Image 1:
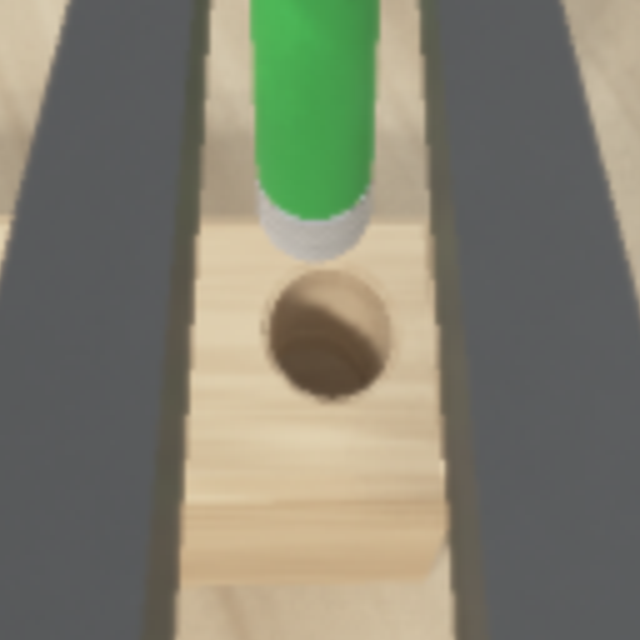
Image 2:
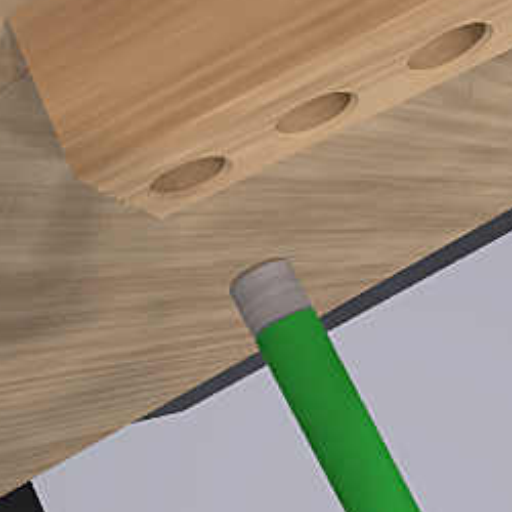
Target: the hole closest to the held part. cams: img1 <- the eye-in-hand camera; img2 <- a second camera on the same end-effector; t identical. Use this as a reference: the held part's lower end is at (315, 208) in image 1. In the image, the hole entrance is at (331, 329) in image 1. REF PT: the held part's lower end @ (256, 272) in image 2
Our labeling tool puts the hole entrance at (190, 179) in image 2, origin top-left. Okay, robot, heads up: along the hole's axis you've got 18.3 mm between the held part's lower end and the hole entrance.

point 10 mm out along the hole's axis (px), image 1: (341, 292)
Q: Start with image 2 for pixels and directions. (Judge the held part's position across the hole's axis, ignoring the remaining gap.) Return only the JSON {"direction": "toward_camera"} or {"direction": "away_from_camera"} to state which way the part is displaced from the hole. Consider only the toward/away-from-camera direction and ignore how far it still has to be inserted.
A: {"direction": "away_from_camera"}
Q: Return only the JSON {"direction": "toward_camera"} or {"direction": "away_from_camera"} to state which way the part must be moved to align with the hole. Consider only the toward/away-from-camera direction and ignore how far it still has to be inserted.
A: {"direction": "toward_camera"}
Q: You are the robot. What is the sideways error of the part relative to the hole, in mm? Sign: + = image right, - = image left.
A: +5 mm
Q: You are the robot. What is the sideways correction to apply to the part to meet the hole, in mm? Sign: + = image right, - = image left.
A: -5 mm
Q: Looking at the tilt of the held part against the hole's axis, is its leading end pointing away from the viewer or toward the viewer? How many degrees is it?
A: away, 1°
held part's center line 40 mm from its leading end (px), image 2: (358, 465)
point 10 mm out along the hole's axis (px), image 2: (212, 232)
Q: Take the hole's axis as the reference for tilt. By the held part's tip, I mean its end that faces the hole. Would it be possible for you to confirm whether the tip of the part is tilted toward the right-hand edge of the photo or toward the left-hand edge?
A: It is tilted toward the left-hand edge.
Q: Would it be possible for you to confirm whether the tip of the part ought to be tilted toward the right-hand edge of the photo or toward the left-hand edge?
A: It ought to be tilted toward the right-hand edge.
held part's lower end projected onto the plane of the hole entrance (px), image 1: (299, 279)
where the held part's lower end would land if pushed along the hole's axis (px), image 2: (218, 178)
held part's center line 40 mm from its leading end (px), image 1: (315, 23)
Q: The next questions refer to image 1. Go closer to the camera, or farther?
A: Closer.
